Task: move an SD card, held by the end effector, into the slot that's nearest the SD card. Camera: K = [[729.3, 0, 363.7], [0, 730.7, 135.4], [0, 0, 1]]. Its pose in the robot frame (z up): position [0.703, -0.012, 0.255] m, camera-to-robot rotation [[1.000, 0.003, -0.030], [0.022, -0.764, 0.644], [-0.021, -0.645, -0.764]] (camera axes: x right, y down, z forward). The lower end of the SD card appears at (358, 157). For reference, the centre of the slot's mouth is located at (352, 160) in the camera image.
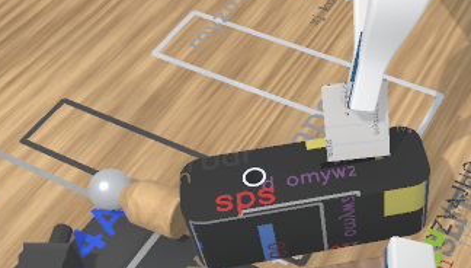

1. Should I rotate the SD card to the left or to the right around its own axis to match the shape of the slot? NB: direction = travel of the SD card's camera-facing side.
right
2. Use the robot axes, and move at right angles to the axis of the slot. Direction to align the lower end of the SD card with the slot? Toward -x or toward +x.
-x
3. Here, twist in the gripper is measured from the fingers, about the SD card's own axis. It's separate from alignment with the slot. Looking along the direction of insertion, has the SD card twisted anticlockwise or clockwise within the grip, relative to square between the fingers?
clockwise
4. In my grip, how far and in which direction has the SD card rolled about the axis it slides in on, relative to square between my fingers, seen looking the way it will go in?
4° clockwise
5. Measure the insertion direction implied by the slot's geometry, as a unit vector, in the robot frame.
[0.00, 0.00, -1.00]
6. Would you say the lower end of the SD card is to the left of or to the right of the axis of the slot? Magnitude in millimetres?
2.4 mm right
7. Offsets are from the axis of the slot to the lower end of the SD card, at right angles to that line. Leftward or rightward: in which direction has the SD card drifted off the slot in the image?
Rightward
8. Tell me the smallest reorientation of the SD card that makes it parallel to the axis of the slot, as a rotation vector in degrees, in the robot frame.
[19, 2, 0]
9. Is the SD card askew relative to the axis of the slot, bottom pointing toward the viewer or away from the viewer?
toward
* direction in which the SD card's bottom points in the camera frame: [0.05, 0.86, 0.51]
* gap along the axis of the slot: 1.3 mm
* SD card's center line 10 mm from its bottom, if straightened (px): (358, 140)
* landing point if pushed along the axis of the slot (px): (358, 159)
